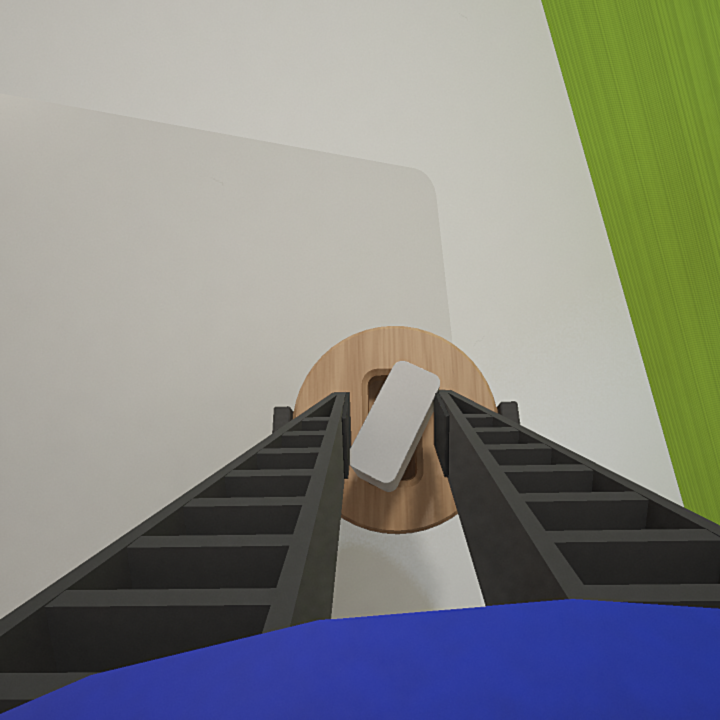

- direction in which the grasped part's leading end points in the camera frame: [0.09, 0.37, 0.93]
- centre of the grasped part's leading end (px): x=396, y=436
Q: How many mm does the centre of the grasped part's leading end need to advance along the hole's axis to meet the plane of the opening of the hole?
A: Unclear from nearly end-on: roughly 0 to 18 mm. A side view would settle it.
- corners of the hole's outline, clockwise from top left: x=367, y=374, x=413, y=373, x=418, y=480, x=369, y=481
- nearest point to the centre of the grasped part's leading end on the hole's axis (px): x=391, y=425
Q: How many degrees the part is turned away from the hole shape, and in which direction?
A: 28° clockwise
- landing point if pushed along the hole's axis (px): x=396, y=436
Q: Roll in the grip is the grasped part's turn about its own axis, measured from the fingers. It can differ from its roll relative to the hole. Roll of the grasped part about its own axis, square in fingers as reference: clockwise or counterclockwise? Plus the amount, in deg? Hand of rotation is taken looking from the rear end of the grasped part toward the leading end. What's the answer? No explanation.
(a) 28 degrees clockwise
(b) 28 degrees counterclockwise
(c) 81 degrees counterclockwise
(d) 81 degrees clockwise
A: a
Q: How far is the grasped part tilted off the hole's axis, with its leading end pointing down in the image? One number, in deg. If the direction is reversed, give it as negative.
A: 9
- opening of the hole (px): x=391, y=426
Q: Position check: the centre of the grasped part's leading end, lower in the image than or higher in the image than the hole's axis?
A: lower
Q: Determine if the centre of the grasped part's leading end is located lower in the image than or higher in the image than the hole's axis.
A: lower
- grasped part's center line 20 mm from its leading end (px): x=394, y=422
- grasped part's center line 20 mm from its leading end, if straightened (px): x=397, y=432
